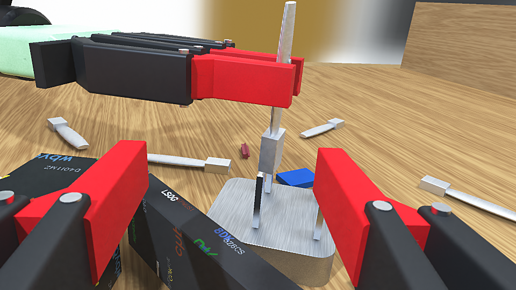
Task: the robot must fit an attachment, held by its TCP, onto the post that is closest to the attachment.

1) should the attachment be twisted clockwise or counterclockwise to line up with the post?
counterclockwise

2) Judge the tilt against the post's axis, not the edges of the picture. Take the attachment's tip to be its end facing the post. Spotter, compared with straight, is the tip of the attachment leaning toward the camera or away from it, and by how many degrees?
Away from the camera, 7°

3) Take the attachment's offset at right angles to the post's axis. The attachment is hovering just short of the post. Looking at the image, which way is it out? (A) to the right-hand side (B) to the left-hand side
A

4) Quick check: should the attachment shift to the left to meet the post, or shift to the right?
It should shift to the left.

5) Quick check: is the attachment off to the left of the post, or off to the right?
It's off to the right.
